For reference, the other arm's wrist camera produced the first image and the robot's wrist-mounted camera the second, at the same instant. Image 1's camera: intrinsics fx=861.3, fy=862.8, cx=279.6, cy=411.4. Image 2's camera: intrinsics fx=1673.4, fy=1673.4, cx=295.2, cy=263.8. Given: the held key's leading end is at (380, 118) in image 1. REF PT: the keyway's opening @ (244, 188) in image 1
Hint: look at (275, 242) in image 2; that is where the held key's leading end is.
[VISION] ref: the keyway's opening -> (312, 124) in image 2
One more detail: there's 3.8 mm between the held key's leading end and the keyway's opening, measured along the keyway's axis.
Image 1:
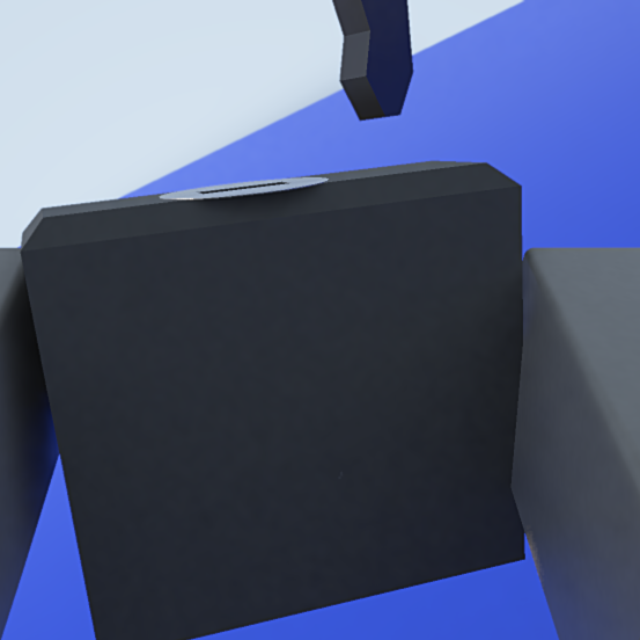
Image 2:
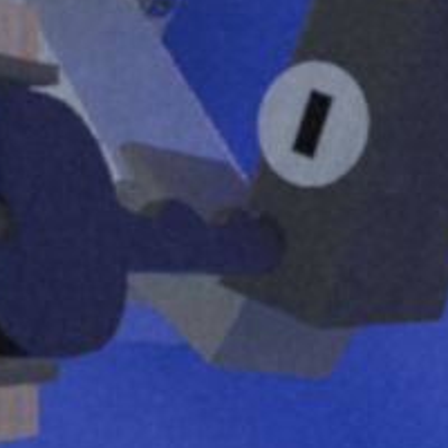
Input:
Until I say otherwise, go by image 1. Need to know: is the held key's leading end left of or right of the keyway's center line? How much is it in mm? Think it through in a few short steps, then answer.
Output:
Tip at (380, 118), keyway at (244, 188)
Gap along the axis ≈ 3.8 mm
Pushed straight in, it lands at (383, 169)
Its miss has a component of 140.0 px right
Scale that way ≈ 13.34 px/mm
Offset = 140.0 / 13.34 = 10.5 mm
So: Right, 10.5 mm
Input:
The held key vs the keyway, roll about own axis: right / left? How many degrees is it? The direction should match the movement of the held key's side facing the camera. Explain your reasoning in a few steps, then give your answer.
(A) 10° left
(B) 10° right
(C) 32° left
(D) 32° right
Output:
Across its tip, its midline runs from (367, 120) to (393, 116)
Matched to the keyway, that would run from (374, 119) to (386, 117)
So it's rolled about 32° right
So: D
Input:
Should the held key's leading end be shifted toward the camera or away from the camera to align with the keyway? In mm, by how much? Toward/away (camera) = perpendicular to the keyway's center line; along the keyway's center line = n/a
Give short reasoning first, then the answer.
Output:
Image 1: tip at (380, 118), keyway at (244, 188)
Image 2: tip at (275, 242), keyway at (312, 124)
Let g be the gap along the axis, d the offset away from image 1's camera, and s the offset to the right in image 1
s ≈ 10.5 mm
In image 1 it looks 4.1 mm out along the axis: 1.0 g + 0.07 d - 0.01 s = 4.1
In image 2 it looks 1.8 mm out along the axis: 0.47 g - 0.78 d + 0.42 s = 1.8
Solving: g = 3.8 mm, d = 5.6 mm
So: Toward, 5.6 mm
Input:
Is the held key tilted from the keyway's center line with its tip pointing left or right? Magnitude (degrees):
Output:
Right, 2°
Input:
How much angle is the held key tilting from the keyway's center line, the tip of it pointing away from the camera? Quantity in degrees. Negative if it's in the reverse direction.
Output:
-1
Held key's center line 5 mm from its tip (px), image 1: (373, 48)
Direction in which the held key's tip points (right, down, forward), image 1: [0.13, 0.94, 0.30]
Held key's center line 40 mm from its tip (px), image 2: (34, 226)
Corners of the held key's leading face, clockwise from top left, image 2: (262, 235), (285, 230), (288, 249), (265, 254)
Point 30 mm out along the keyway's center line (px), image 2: (143, 97)
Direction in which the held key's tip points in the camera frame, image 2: [0.45, 0.02, 0.89]
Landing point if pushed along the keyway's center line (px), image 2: (293, 243)
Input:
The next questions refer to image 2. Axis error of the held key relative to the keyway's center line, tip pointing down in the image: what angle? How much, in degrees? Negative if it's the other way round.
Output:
+1
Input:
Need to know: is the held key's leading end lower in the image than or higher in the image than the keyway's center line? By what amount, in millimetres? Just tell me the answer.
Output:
Lower, 11.9 mm
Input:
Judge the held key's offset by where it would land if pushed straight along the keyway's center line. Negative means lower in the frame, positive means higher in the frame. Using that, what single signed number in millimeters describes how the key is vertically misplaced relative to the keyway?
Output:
-11.9 mm
